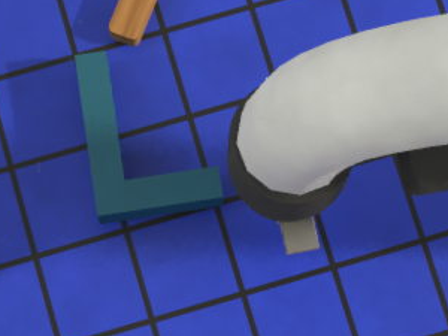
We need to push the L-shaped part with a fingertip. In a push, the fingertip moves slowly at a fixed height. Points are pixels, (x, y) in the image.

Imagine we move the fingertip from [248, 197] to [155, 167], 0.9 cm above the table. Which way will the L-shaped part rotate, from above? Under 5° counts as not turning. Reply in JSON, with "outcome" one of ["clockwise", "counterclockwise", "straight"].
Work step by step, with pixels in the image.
In the image, it goes mostly left.
The center of mass is at [128, 157].
The push's line passes through the center of mass.
Pushing left, through the center of mass, slides it with almost no turn.
Answer: {"outcome": "straight"}
